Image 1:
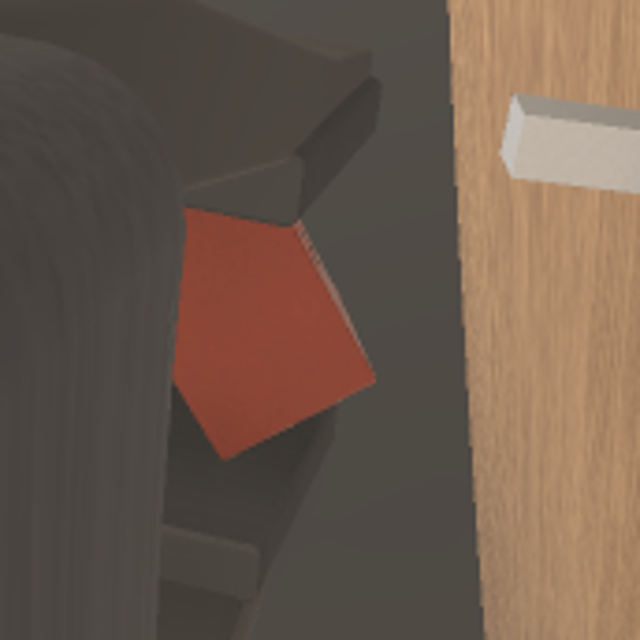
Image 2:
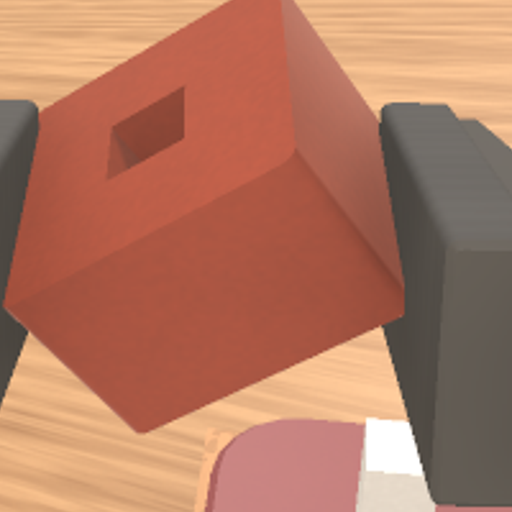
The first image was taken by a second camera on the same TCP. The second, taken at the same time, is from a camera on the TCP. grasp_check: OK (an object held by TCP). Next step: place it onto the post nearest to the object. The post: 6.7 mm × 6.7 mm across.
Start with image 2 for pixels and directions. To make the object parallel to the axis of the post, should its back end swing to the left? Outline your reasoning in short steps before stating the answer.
Leading end at (263, 269)
10 mm back along its center line: (196, 191)
If it were straight, that would be at (268, 169)
The difference has a component of 68.8 px to the left
At about 12.51 px/mm, that's 68.8 / 12.51 = 5.5 mm
Its back end leans asin(5.5 / 10) = 33° that way, so its leading end points to the right
Final answer: no
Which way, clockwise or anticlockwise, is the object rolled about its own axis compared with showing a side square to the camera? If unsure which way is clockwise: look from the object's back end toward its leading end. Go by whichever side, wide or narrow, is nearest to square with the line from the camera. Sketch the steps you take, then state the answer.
Across its leading end, its midline runs from (140, 329) to (396, 204)
Square to the camera, that would run from (149, 367) to (377, 171)
So it's rolled about 24° clockwise
Final answer: clockwise
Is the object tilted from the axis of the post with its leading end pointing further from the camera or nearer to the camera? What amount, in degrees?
further, 10 degrees
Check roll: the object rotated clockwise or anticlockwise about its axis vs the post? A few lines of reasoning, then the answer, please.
Across its leading end, its midline runs from (140, 329) to (396, 204)
Matched to the post, that would run from (142, 319) to (397, 214)
So it's rolled about 6° anticlockwise
Final answer: anticlockwise
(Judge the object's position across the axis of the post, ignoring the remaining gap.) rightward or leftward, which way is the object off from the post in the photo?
leftward
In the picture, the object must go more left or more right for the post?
More right
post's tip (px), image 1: (512, 134)
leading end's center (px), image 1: (303, 234)
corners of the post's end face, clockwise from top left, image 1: (513, 92), (524, 114), (511, 177), (500, 153)
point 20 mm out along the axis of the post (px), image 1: (314, 107)
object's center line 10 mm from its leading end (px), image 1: (215, 279)
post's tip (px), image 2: (402, 446)
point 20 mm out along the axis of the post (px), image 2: (427, 272)
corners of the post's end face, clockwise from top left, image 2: (366, 418), (437, 424), (440, 477), (365, 469)
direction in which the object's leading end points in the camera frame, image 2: [0.56, 0.65, 0.52]
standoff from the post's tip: 19.1 mm
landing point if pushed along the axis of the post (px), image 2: (255, 434)
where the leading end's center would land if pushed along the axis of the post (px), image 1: (486, 256)
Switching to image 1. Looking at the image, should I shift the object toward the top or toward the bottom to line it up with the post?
Shift it toward the top of the image.
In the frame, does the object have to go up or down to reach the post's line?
It has to go up in the frame.
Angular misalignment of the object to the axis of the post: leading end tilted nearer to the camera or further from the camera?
nearer
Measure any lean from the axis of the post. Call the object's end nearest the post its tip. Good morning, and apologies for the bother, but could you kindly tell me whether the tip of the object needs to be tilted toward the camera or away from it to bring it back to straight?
Away
